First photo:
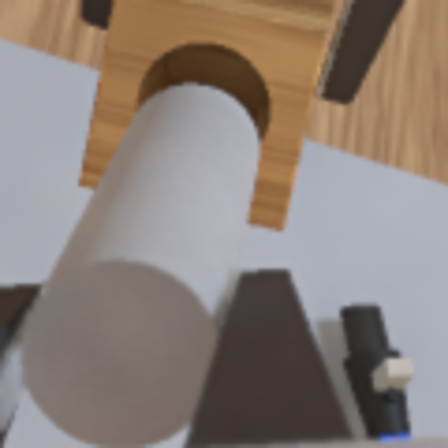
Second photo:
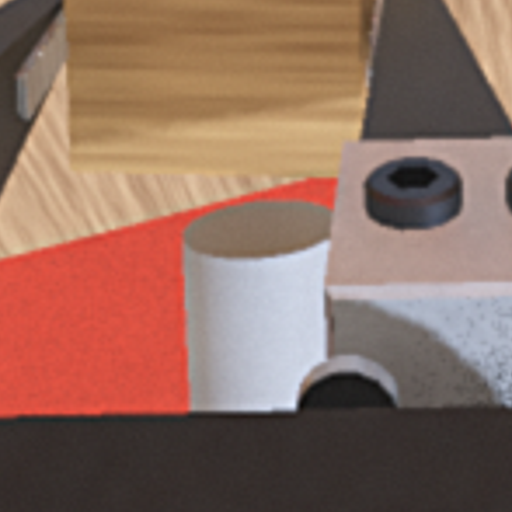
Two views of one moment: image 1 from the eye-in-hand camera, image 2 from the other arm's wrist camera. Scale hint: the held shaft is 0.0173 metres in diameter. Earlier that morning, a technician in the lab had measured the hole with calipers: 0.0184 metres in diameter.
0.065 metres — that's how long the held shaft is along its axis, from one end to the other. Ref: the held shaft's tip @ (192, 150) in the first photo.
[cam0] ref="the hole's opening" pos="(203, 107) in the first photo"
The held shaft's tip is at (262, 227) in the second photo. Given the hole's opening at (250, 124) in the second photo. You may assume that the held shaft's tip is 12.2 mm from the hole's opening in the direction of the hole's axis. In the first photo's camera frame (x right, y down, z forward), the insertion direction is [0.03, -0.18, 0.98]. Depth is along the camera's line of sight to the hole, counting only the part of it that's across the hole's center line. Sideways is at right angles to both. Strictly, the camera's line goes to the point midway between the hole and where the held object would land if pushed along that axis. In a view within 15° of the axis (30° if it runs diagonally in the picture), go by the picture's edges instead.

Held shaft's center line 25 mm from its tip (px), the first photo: (170, 211)
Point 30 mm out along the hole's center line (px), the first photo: (169, 181)
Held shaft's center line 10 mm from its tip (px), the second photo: (266, 319)
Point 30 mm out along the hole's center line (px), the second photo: (257, 395)
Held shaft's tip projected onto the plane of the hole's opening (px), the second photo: (259, 118)
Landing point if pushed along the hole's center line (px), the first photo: (204, 121)
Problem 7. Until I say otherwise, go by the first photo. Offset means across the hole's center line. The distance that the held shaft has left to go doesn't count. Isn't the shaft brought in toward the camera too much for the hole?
No
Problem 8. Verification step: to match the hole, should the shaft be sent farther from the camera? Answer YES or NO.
NO
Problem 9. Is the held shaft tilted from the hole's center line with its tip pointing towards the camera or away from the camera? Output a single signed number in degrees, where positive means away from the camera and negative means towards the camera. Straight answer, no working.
+3
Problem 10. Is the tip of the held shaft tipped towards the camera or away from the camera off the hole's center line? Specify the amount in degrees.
3° away
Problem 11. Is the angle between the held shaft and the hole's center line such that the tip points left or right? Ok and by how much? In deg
1° left
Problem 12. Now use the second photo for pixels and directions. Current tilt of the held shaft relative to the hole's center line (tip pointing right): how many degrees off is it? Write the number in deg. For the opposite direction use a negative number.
-1
